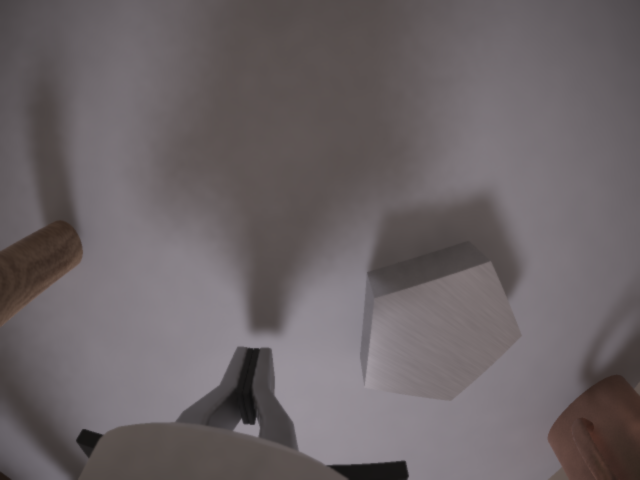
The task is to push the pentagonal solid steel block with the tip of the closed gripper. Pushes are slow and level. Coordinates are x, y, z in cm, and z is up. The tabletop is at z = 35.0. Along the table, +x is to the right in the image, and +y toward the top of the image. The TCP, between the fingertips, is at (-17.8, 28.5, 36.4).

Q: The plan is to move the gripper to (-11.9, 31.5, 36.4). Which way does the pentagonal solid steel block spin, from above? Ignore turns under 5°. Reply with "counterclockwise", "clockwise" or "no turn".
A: clockwise

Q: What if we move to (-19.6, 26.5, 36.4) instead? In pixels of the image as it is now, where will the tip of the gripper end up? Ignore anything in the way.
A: (220, 393)

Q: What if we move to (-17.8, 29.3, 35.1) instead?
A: (259, 328)

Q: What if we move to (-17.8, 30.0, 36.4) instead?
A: (251, 333)

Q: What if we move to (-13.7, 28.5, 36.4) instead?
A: (359, 364)
